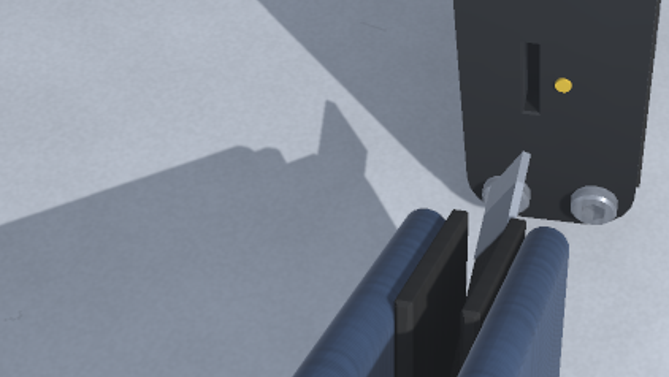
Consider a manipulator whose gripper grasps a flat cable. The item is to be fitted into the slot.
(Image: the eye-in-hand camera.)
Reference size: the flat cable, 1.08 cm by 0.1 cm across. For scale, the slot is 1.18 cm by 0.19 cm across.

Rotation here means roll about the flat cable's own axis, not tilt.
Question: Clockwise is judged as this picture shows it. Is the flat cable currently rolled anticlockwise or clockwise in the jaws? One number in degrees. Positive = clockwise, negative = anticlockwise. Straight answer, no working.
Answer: 27
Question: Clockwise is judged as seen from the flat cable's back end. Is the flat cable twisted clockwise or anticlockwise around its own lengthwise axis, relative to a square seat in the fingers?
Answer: clockwise
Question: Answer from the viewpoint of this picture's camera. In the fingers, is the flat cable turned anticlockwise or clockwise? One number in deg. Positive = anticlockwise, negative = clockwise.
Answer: -27
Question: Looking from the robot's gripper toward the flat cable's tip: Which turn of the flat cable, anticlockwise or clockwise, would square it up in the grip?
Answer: anticlockwise
